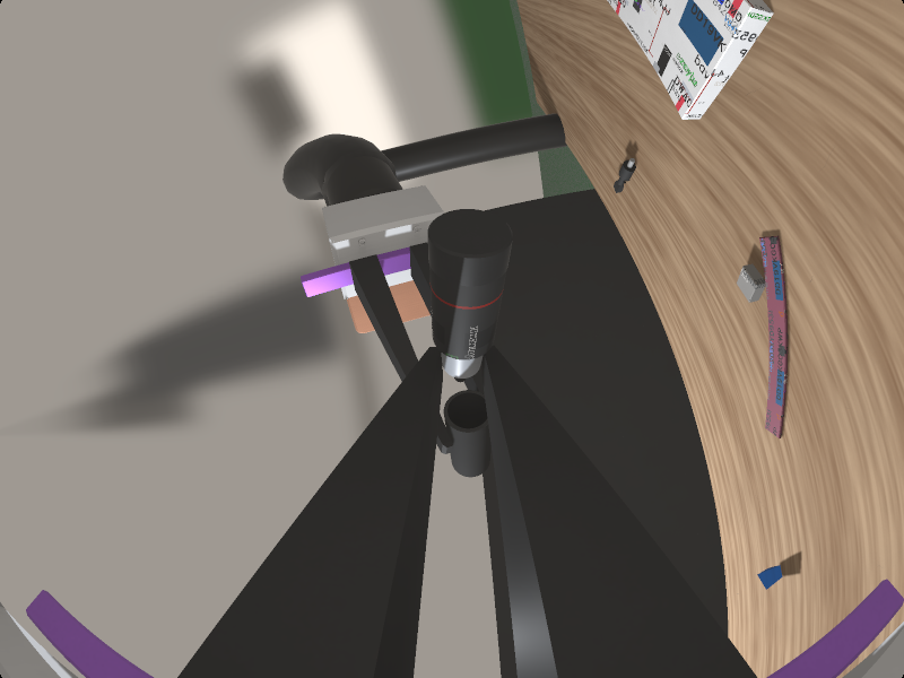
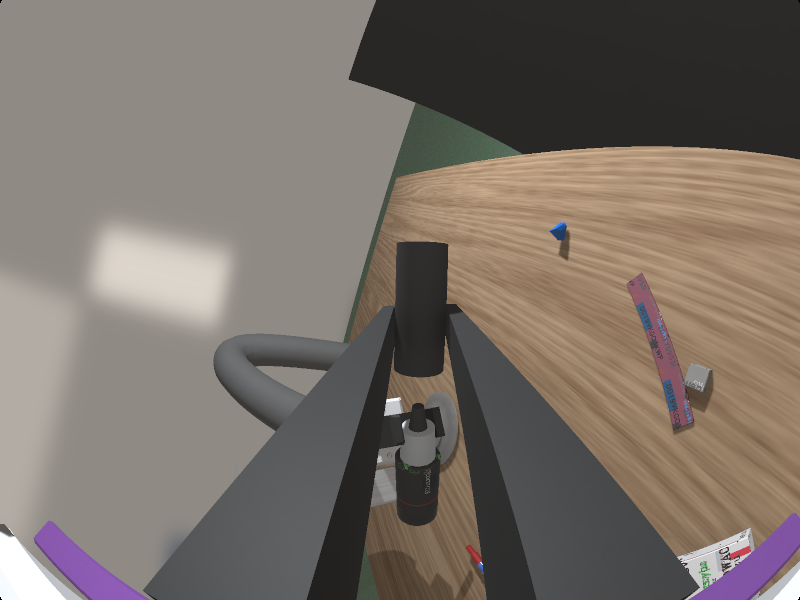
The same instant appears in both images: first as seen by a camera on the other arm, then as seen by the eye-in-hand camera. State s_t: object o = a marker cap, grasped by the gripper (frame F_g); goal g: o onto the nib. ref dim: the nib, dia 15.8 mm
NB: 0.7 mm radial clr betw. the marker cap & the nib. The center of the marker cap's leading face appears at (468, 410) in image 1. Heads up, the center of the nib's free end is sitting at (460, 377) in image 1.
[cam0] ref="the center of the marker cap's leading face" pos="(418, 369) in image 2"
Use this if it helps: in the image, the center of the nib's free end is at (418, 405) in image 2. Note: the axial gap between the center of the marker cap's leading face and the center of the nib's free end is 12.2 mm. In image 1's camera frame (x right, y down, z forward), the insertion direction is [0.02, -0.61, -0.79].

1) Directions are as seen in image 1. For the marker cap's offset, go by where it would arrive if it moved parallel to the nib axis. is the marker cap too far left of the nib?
no

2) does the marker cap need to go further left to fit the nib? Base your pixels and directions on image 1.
yes
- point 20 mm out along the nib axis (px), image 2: (418, 361)

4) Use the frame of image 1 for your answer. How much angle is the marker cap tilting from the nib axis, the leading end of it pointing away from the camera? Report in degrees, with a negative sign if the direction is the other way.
5

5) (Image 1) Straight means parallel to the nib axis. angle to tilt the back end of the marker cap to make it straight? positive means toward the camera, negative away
-5°
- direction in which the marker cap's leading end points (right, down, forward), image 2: [-0.02, 1.00, 0.10]
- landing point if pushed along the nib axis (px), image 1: (470, 396)

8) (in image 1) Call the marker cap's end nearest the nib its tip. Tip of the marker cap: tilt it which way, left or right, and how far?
5° to the right
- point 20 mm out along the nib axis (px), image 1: (458, 400)
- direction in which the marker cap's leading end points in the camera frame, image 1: [-0.06, -0.68, -0.73]

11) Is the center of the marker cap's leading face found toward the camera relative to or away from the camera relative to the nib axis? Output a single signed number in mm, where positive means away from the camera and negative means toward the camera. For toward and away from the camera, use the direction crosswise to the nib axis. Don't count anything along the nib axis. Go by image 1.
-8

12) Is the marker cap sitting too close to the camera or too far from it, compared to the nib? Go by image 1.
Too close
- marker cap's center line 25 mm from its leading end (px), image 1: (469, 437)
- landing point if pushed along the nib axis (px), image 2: (418, 394)
